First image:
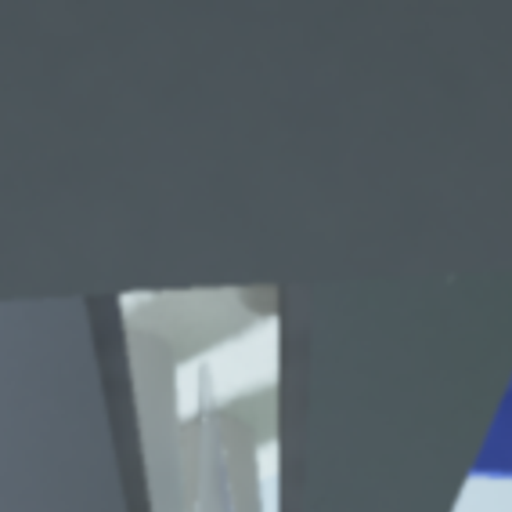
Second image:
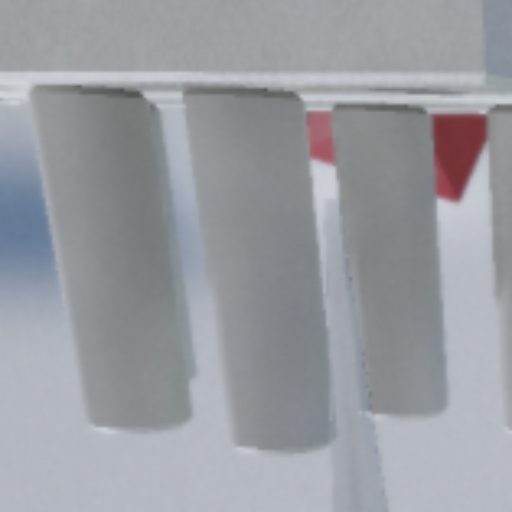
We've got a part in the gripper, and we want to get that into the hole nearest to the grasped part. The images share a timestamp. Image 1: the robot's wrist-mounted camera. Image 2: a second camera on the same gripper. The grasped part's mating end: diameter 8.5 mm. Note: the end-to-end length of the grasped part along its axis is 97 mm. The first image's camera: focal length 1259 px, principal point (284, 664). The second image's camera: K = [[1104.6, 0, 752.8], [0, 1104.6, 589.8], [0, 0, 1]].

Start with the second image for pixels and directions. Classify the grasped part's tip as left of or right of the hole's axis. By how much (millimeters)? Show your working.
Tip at (331, 198), hole at (420, 91)
Gap along the axis ≈ 12.5 mm
Pushed straight in, it lands at (321, 87)
Its miss has a component of 99.1 px left
Scale that way ≈ 8.85 px/mm
Offset = 99.1 / 8.85 = 11.2 mm
Answer: left, 11.2 mm
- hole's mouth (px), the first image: (274, 289)
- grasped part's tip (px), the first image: (204, 364)
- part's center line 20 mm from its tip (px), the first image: (212, 474)
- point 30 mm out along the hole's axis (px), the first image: (291, 448)
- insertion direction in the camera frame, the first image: [-0.09, -0.89, 0.44]
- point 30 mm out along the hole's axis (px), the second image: (436, 346)
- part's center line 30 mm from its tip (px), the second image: (353, 438)
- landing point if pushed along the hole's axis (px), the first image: (200, 301)
